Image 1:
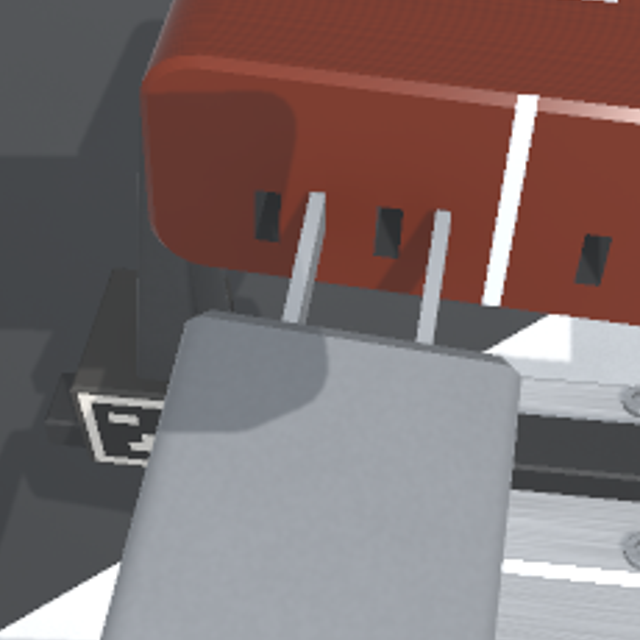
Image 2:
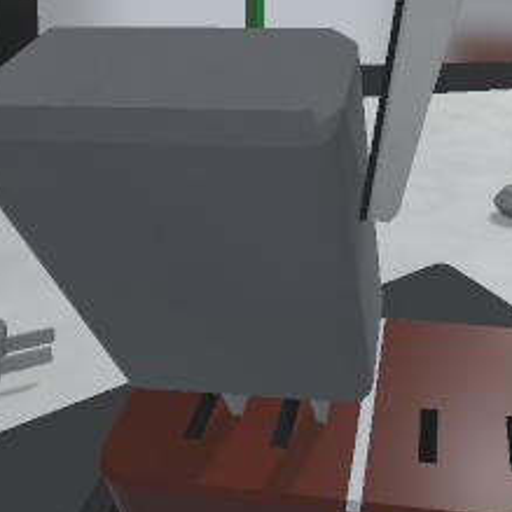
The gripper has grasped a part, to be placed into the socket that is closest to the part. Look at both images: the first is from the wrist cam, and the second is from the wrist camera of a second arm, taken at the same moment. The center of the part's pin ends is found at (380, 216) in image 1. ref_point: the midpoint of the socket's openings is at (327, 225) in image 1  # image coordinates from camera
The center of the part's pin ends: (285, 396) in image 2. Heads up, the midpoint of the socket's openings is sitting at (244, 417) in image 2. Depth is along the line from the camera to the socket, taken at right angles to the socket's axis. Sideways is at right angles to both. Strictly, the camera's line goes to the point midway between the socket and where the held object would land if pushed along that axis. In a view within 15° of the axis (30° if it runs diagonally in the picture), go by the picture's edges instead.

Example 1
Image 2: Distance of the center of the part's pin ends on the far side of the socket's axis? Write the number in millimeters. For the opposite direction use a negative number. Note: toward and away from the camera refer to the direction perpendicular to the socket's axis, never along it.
0

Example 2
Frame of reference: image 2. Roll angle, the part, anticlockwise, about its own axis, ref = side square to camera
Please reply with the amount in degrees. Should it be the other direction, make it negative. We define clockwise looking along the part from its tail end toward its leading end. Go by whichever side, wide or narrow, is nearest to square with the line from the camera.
-34

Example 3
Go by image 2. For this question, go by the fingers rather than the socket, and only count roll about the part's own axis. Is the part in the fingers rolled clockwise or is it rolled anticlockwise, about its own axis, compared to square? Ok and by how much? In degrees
Anticlockwise, 2°

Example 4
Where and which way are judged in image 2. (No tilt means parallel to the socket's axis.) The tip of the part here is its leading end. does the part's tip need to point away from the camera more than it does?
no

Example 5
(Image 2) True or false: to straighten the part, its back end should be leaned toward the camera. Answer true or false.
false

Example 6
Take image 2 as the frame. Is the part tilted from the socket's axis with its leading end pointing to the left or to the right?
Right

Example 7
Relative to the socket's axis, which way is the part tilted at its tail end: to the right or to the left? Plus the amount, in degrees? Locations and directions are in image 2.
Left, 6°
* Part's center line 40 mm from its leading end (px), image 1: (308, 603)
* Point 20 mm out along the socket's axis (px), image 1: (296, 377)
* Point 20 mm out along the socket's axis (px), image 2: (224, 324)
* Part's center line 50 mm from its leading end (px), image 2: (197, 160)
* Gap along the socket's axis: 1 mm
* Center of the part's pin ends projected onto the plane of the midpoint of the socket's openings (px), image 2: (285, 399)
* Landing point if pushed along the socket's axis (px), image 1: (381, 211)

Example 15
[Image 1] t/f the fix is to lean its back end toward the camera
true
